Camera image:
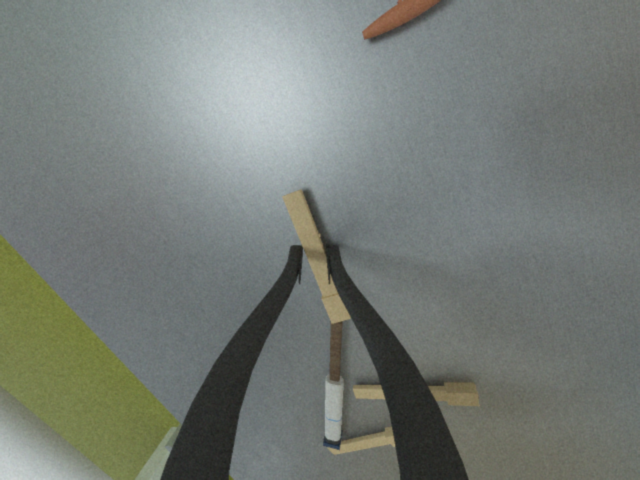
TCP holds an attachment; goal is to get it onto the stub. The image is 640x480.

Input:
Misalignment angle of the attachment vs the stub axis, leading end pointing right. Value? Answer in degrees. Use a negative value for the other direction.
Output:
20

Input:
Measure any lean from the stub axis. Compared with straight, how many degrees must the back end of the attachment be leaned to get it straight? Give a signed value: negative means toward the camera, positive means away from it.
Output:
-5°

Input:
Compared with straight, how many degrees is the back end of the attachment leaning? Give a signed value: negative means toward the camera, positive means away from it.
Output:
+5°

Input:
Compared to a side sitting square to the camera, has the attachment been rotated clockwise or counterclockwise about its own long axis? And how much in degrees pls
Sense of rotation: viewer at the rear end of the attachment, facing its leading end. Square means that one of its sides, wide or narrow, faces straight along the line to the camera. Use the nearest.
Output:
clockwise, 11°

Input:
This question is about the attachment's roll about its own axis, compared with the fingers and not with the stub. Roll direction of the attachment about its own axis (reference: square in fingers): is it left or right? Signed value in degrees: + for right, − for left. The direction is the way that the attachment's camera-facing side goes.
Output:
-4

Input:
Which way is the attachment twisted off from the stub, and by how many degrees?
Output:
Counterclockwise, 12°

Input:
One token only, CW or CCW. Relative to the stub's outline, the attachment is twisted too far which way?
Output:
CCW

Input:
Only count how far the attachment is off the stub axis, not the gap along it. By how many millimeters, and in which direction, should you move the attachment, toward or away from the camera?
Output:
1.8 mm away from the camera

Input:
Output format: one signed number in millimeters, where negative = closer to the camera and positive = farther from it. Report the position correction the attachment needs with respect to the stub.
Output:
1.8
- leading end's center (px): (341, 317)
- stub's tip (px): (336, 320)
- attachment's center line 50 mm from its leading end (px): (312, 244)
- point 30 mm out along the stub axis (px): (337, 280)
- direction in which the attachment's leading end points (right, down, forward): [0.35, 0.89, 0.30]
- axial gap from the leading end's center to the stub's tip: 4.4 mm
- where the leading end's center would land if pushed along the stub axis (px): (340, 323)
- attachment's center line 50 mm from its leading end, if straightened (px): (344, 243)
